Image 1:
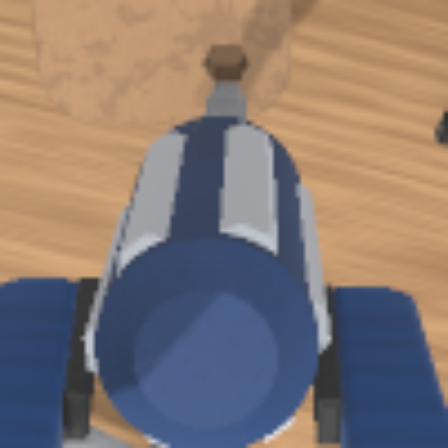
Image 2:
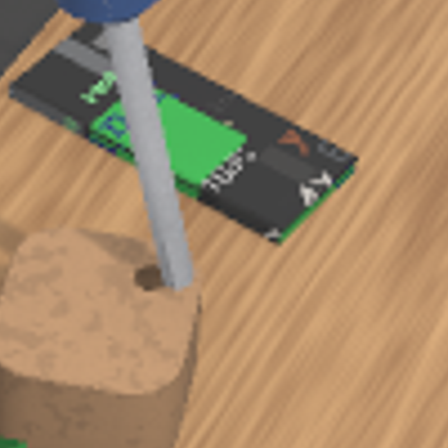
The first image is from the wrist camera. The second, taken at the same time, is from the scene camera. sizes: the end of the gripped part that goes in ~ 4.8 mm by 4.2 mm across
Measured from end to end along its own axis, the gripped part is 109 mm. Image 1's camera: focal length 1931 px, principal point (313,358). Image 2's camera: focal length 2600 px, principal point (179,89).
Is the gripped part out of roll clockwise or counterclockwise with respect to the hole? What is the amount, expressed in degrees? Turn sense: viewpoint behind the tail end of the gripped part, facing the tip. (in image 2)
Hard to tell from this view: somewhere between 9.0° clockwise and 20.0° counterclockwise. I'd look again from closer, or from another side.

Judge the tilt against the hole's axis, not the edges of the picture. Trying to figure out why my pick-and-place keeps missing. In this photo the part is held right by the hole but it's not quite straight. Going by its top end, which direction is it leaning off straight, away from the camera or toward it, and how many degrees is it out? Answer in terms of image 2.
Away from the camera, 1.6°

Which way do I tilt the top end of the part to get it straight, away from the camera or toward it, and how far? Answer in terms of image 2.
Toward the camera, 1.6 degrees

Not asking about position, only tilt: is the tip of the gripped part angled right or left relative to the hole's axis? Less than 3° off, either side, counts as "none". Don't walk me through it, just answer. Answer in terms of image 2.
Right

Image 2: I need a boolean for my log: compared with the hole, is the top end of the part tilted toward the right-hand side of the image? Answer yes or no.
no

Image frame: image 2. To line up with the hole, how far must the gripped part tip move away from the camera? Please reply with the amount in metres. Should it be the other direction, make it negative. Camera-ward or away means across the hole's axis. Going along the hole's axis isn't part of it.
0.001
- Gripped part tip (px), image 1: (226,99)
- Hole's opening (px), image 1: (225,63)
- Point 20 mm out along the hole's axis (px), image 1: (224,126)
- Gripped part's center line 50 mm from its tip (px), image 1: (219,183)
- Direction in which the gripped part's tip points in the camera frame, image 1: [-0.03, -0.30, 0.95]
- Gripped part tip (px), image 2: (179,280)
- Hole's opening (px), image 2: (150,277)
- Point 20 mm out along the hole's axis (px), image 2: (155,182)
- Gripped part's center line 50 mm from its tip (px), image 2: (121,24)
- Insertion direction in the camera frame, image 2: [-0.05, 0.74, 0.67]
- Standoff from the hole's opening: 0.001 m
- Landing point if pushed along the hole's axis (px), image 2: (179,282)
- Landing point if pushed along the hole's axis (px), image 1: (226,97)

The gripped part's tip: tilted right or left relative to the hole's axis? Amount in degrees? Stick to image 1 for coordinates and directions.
Right, 0.6°

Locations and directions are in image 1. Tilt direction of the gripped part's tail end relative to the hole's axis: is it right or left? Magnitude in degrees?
Left, 0.6°

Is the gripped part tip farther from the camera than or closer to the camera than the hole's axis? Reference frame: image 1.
Farther

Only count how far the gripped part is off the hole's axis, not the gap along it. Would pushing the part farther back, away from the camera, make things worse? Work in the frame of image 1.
Yes
